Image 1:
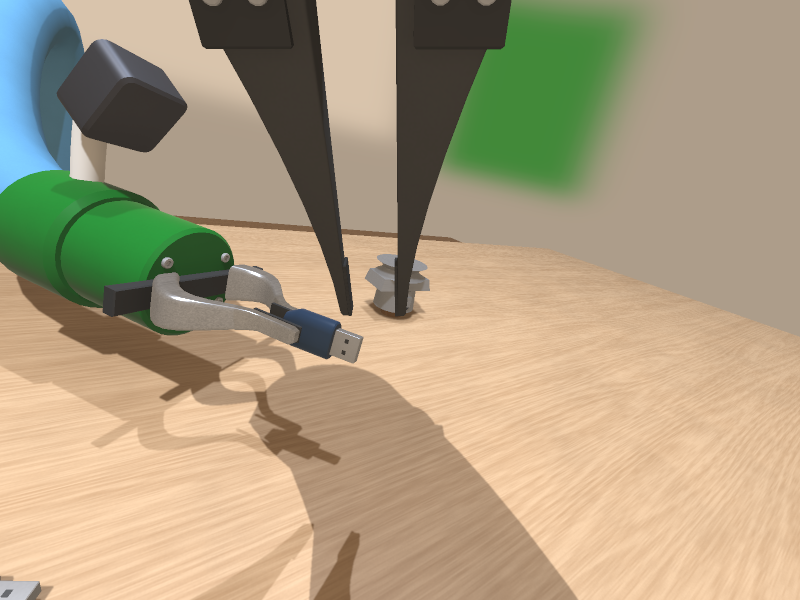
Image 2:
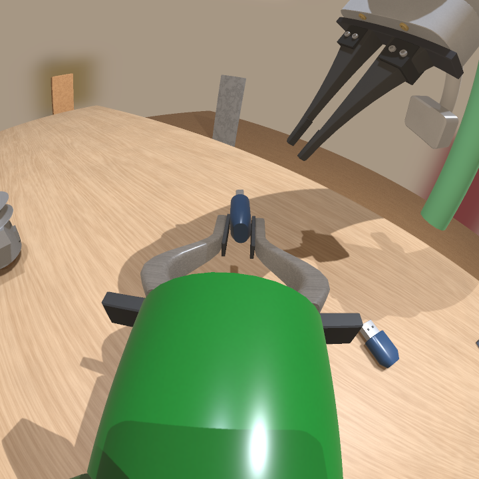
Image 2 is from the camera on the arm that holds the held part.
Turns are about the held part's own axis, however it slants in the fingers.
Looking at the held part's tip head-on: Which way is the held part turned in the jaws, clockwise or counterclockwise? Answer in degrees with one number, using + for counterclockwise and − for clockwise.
-5

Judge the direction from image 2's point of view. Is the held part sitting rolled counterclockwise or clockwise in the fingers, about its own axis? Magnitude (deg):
5° counterclockwise
